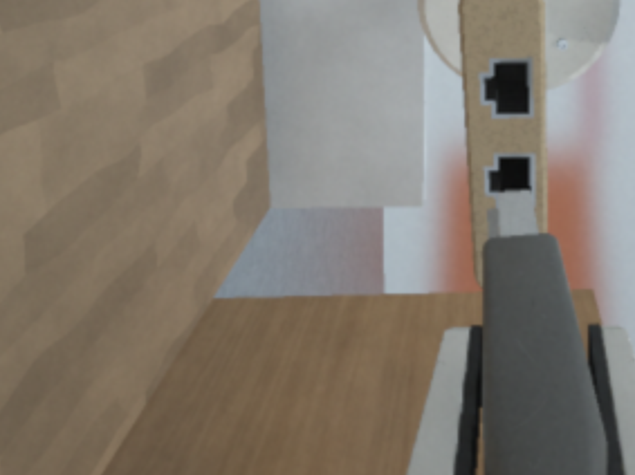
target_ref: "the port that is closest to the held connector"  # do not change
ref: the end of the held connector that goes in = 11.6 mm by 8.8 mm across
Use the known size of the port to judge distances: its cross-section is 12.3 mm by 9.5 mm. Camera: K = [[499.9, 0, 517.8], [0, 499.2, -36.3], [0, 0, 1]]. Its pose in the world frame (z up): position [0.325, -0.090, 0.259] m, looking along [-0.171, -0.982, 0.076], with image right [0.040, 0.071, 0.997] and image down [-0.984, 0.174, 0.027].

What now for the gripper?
Swing the held connector's back end 5° left and 9° to the far side, pivoting on its tip. Then guide it straight in.

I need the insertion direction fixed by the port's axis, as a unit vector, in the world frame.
[0.08, -0.99, 0.08]

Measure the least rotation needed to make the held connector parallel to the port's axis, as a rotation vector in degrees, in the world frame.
[-5, 0, 9]

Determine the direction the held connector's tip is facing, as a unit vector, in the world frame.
[-0.08, -1.00, 0.00]

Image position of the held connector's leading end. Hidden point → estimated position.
(515, 218)

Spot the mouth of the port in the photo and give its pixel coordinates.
(514, 180)

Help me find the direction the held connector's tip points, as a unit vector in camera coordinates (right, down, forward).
[-0.08, -0.10, 0.99]

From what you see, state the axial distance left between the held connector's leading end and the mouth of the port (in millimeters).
11.3 mm

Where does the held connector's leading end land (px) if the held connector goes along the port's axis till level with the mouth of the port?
(515, 180)
